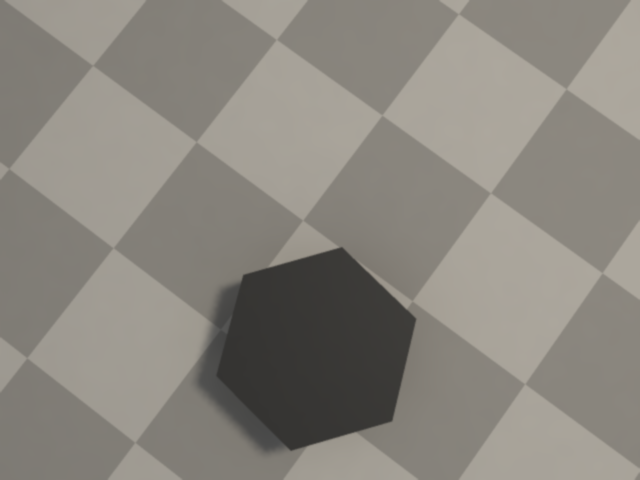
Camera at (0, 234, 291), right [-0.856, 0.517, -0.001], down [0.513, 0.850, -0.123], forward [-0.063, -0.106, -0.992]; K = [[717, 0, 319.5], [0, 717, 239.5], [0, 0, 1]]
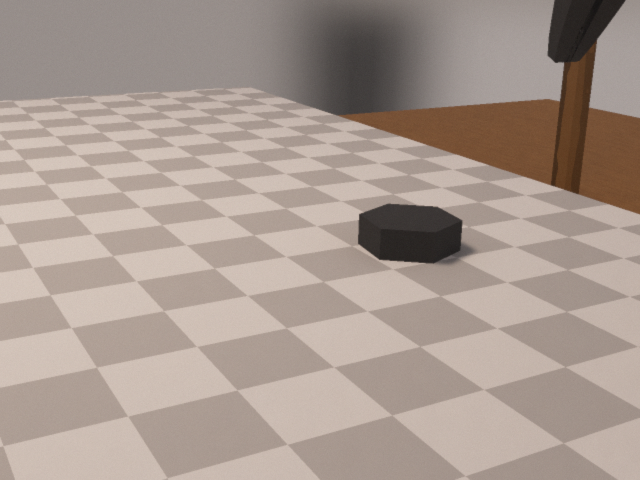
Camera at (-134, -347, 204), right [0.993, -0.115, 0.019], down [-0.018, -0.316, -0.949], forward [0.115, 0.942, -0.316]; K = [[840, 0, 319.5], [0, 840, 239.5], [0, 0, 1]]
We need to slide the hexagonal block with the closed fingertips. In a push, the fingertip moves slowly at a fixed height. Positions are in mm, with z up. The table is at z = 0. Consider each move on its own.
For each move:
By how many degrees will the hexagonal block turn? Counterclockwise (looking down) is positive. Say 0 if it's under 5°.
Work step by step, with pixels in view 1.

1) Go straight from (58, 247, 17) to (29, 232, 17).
Center of mass: (316, 346)
Path: (207, 438) to (252, 361)
Looking along the push, its line passes 18 mm left of the center of mass.
Pushing on the left turns it clockwise.
Answer: -19

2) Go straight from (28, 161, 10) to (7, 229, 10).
Center of mass: (316, 346)
Path: (166, 205) to (297, 326)
Looking along the push, its line passes 1 mm left of the center of mass.
That leaves almost no lever to turn it.
Answer: 0
